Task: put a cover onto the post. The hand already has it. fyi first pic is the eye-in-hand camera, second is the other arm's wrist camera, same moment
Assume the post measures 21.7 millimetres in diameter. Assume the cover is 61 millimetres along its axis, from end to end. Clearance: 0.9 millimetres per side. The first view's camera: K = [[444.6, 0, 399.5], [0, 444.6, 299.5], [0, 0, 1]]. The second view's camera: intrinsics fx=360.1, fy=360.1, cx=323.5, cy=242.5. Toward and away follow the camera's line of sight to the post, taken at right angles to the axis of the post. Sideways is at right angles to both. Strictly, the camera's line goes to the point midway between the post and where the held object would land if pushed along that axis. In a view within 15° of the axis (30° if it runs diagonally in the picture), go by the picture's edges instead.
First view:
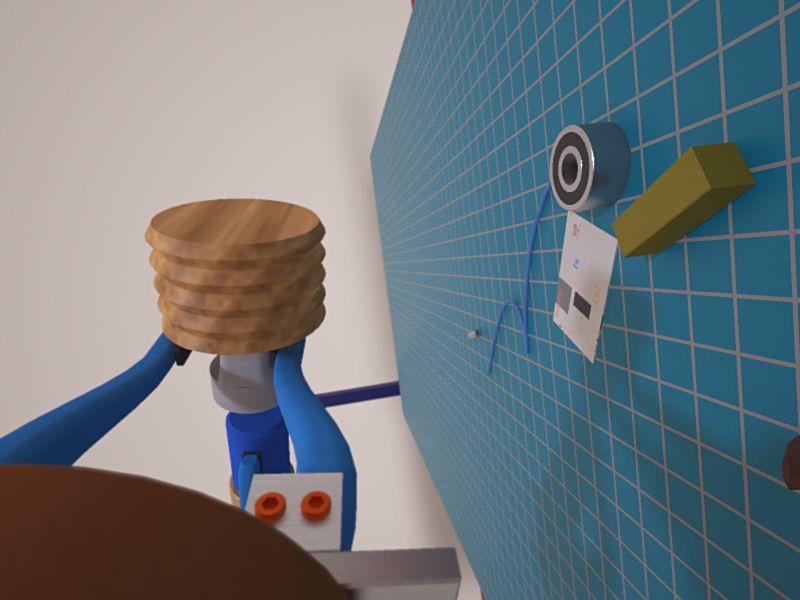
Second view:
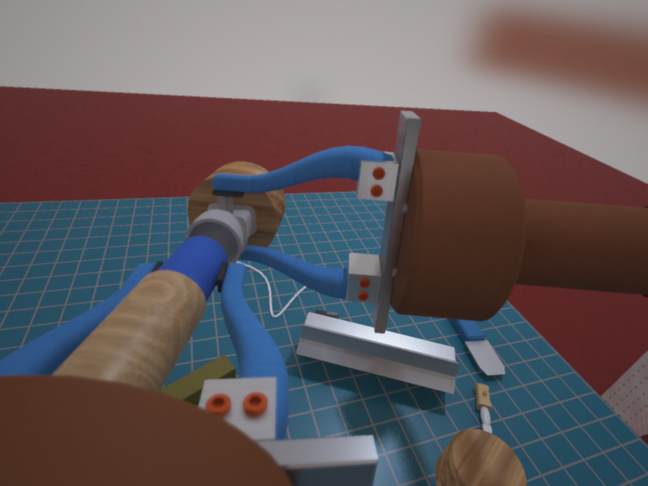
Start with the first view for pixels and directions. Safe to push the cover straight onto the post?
Yes. It's lined up and straight, so guide it straight on.
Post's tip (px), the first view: (256, 413)
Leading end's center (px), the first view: (254, 388)
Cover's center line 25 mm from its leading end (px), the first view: (249, 326)
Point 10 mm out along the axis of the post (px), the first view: (254, 391)
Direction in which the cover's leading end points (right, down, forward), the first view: [-0.07, 0.89, 0.44]
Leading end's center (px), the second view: (213, 244)
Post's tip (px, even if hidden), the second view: (204, 256)
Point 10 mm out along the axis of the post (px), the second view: (212, 246)
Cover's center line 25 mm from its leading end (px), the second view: (229, 223)
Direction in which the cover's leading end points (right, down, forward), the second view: [-0.07, 0.45, -0.89]
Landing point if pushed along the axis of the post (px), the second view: (204, 256)
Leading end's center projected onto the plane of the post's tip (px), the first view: (256, 413)
